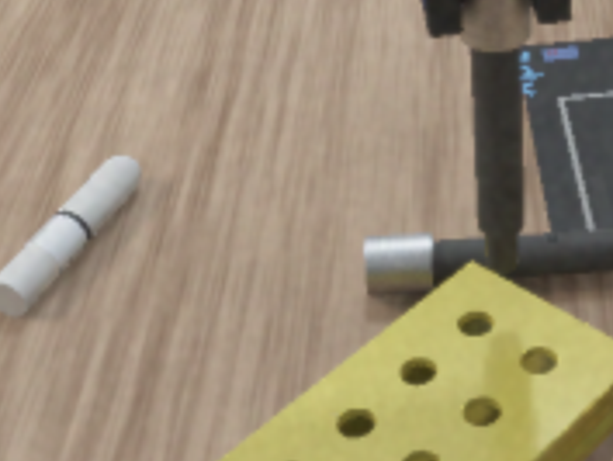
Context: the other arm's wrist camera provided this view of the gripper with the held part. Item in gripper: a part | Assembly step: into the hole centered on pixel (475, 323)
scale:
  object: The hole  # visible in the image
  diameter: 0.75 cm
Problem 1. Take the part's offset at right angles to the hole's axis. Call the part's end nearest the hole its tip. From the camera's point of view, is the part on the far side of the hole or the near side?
The far side

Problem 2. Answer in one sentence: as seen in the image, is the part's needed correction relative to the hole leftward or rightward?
Its needed correction is leftward.
